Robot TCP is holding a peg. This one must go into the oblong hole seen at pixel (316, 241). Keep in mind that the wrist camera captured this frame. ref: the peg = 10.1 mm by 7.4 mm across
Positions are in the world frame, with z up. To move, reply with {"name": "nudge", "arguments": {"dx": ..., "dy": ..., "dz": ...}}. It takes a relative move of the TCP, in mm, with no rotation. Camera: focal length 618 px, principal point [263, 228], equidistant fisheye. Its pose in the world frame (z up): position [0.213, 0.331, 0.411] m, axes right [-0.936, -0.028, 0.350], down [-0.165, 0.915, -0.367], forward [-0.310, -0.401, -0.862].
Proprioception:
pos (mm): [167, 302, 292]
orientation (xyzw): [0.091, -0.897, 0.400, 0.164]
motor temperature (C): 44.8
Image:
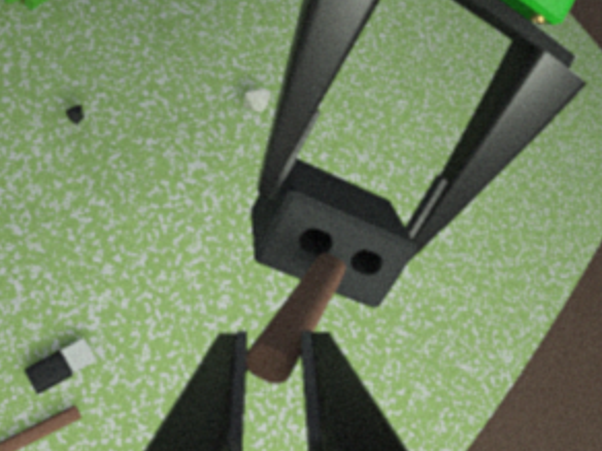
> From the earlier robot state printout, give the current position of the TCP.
[167, 302, 292]
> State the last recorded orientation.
[0.091, -0.897, 0.400, 0.164]
